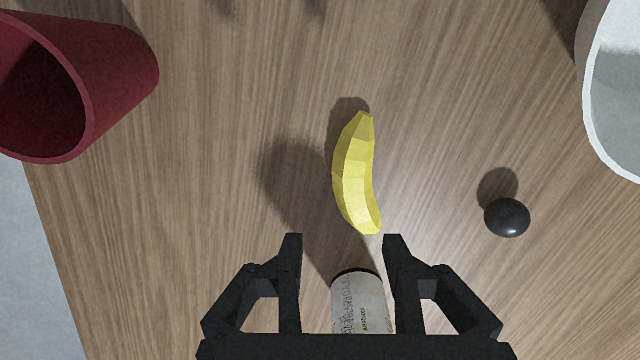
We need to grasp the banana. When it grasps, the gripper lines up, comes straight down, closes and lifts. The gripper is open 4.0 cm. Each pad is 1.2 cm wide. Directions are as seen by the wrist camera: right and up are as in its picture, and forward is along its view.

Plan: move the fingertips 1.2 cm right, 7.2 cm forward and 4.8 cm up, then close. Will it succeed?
Yes

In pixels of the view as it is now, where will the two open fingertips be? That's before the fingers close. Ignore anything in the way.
[323, 157] and [377, 157]

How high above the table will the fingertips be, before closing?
0.6 cm
